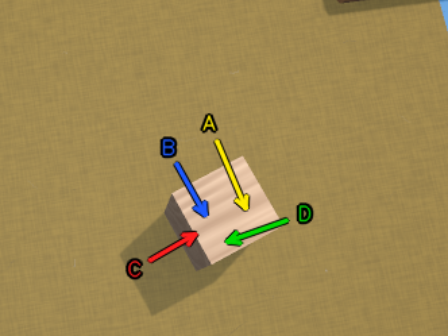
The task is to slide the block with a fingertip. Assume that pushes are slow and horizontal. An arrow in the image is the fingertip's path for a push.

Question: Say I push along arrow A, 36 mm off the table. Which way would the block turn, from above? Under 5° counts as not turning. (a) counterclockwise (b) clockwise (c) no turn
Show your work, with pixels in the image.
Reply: The push goes from [217, 141] to [245, 208].
In the image, it goes mostly down.
The center of mass is at [217, 218].
The push's line passes right of the center of mass.
Pushing down, right of the center of mass, turns it clockwise.
Answer: b
